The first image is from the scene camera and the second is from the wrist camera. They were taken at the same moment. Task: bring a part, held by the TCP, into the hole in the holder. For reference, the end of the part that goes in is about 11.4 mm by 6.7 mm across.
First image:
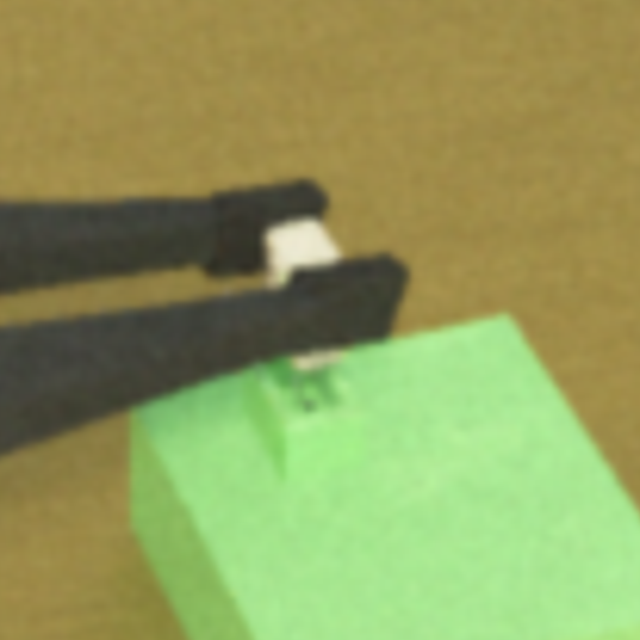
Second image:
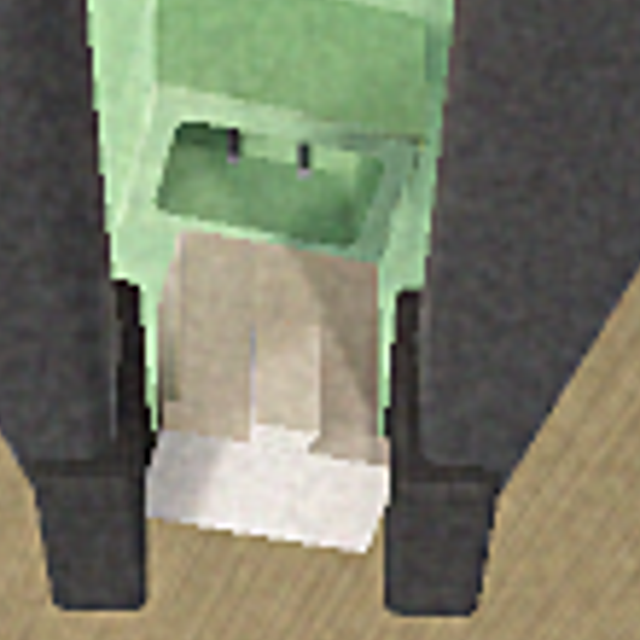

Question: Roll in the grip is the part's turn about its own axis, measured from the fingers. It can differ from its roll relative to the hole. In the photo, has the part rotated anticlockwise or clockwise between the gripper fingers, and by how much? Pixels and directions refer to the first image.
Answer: It has rotated 13.0° clockwise between the fingers.
